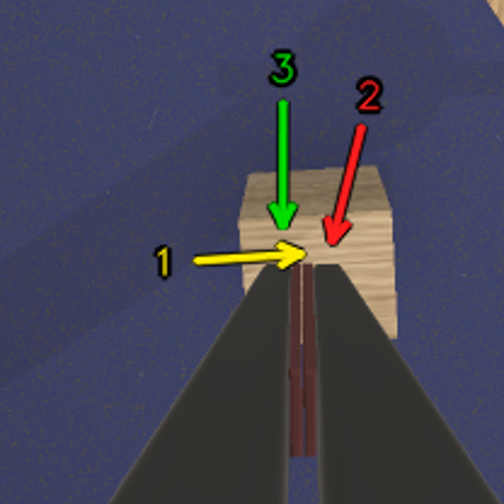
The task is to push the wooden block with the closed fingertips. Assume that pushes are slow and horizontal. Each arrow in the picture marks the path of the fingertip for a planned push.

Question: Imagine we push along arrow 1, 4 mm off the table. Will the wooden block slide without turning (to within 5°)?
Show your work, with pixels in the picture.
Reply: The push goes from (197, 260) to (300, 253).
In the picture, it goes mostly right.
The center of mass is at (317, 249). Projected to the push's height, it's at (316, 228).
The push's line passes below the center of mass.
Pushing right, below the center of mass, turns it counterclockwise.
Answer: No.
